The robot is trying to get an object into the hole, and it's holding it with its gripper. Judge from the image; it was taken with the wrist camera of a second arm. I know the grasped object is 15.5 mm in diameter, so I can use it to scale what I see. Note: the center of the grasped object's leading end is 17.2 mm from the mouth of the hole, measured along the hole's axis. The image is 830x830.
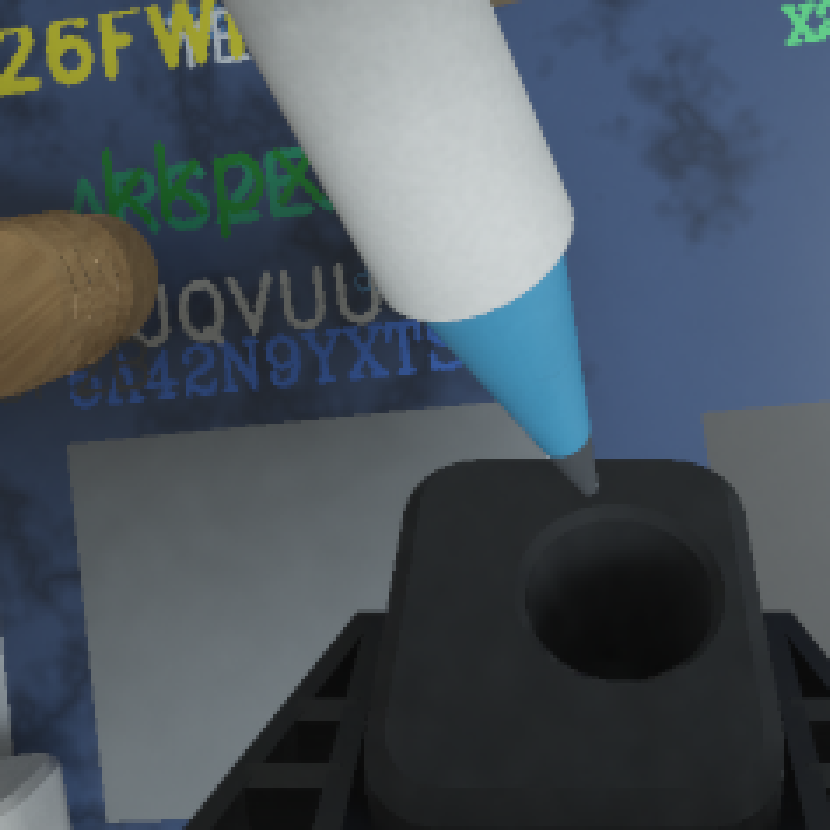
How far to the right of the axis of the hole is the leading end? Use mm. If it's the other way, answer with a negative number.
-2.9

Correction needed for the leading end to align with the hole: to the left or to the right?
Right

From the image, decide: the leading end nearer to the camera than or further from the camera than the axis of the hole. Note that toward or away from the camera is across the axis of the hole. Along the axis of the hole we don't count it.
Nearer

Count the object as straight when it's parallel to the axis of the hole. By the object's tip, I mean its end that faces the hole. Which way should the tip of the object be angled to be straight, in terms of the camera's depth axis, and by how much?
Toward the camera, 8°

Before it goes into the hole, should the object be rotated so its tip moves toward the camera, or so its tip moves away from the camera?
It should be rotated so its tip moves toward the camera.

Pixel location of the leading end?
[589, 487]

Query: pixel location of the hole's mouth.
[619, 586]

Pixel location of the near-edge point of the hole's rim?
[619, 673]

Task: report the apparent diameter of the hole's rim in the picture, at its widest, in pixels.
189

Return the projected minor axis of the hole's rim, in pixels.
160

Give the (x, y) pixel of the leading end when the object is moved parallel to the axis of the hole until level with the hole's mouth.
[588, 624]

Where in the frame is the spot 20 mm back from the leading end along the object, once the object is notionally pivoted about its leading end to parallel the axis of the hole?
[591, 302]
